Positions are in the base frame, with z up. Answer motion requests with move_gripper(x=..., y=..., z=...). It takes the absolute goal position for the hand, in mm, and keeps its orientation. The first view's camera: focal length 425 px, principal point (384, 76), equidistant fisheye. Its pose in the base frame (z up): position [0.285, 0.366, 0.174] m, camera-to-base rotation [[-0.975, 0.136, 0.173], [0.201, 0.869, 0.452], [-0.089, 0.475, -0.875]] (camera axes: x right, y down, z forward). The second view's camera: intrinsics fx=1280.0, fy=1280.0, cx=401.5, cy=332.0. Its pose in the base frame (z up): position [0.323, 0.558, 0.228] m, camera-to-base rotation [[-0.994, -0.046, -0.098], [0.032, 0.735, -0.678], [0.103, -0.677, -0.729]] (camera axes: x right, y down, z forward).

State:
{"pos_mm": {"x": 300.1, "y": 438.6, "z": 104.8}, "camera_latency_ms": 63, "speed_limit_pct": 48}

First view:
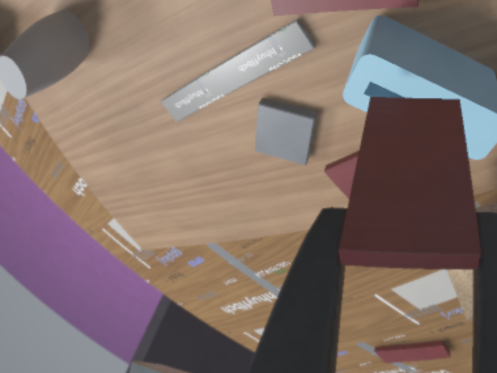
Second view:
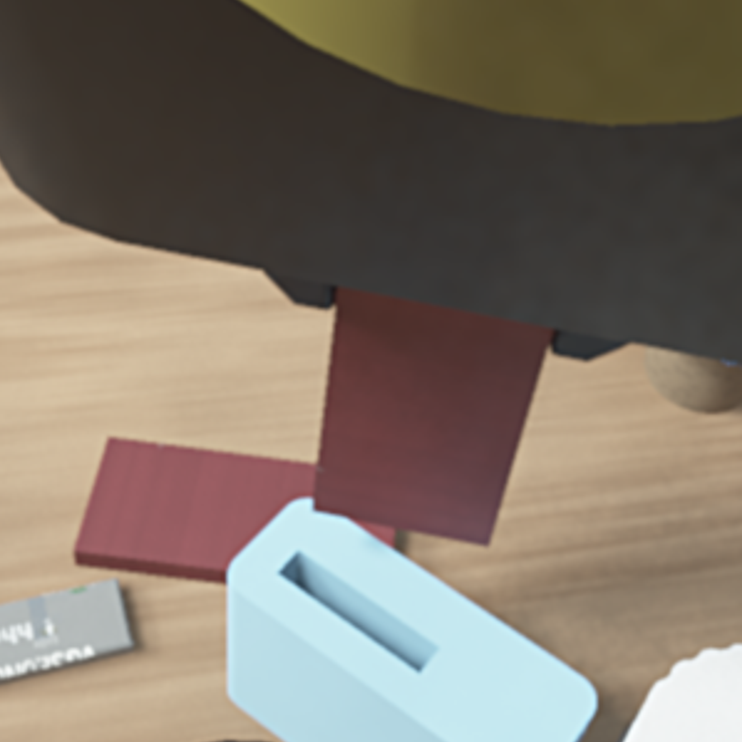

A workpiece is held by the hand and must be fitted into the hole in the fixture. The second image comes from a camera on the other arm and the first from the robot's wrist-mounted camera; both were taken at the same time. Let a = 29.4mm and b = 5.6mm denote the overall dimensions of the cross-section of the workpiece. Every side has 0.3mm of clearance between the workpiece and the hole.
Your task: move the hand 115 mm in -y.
move_gripper(x=300.1, y=323.6, z=104.8)
